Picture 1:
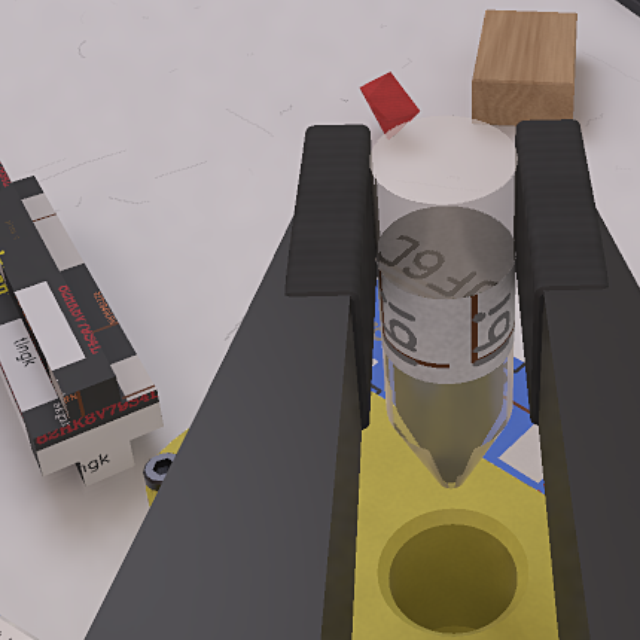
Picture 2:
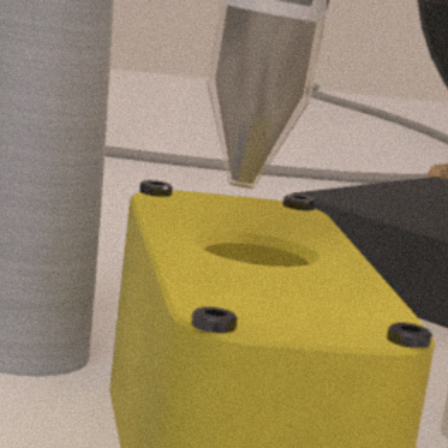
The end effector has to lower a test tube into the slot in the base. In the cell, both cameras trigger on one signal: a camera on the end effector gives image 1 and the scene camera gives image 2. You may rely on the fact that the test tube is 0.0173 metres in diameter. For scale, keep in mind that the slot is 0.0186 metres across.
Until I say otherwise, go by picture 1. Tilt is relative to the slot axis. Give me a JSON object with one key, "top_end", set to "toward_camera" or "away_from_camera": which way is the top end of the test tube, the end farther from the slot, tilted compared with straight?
{"top_end": "toward_camera"}
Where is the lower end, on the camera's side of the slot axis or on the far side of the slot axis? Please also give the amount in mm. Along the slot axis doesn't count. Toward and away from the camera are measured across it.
far side, 6.6 mm
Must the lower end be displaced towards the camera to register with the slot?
yes
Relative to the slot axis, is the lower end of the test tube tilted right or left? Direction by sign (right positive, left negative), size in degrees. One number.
0
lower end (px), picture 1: [451, 476]
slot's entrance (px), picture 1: [453, 569]
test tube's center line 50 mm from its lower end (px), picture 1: [444, 204]
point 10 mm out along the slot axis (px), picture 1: [452, 521]
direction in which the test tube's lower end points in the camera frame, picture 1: [0.02, 0.83, 0.56]
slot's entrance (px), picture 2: [257, 248]
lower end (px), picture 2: [241, 185]
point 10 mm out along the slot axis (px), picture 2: [265, 192]
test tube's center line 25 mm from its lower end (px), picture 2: [268, 34]
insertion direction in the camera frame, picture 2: [-0.13, 0.93, 0.33]
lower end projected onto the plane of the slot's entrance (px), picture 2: [232, 252]
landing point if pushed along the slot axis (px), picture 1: [452, 531]
